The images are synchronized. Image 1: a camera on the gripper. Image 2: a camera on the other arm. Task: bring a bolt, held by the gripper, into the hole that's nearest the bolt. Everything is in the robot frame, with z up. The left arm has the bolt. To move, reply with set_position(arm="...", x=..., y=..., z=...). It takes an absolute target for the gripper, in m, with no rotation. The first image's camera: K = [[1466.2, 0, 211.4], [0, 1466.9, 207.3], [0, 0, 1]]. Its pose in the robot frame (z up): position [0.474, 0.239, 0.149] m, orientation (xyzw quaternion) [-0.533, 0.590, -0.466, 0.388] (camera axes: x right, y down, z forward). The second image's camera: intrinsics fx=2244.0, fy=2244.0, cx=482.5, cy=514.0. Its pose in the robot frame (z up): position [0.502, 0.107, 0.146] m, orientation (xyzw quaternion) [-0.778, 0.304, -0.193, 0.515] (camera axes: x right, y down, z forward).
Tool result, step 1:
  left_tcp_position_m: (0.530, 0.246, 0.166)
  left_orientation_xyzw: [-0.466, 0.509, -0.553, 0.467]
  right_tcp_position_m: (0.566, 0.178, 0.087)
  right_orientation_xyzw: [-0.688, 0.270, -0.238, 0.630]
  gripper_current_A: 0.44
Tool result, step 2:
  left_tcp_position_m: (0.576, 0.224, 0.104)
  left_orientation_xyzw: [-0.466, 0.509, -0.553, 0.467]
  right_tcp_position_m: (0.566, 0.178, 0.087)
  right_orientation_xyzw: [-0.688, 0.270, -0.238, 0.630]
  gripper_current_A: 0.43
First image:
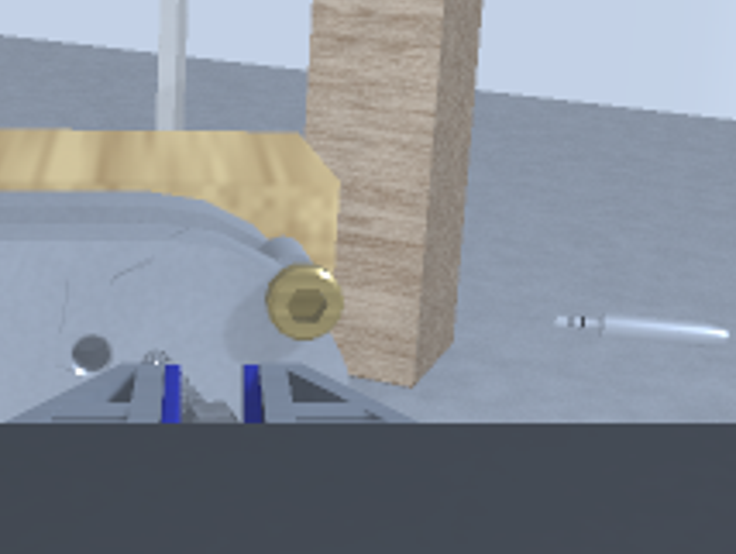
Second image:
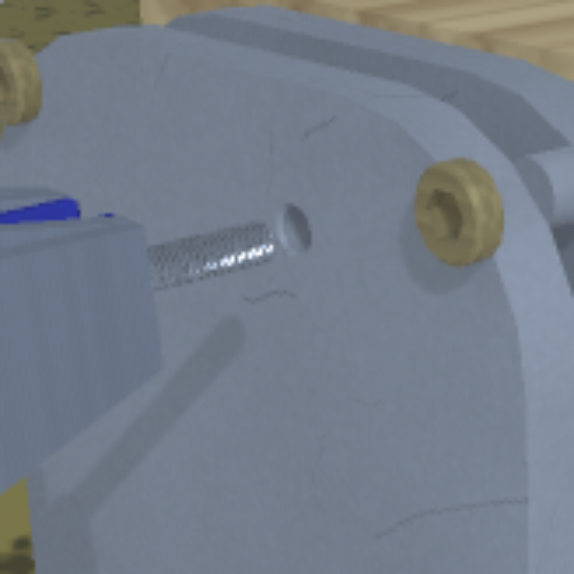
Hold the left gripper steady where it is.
set_position(arm="left", x=0.576, y=0.224, z=0.104)

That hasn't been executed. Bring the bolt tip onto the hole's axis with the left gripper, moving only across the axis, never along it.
set_position(arm="left", x=0.576, y=0.229, z=0.102)

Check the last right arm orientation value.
[-0.688, 0.270, -0.238, 0.630]
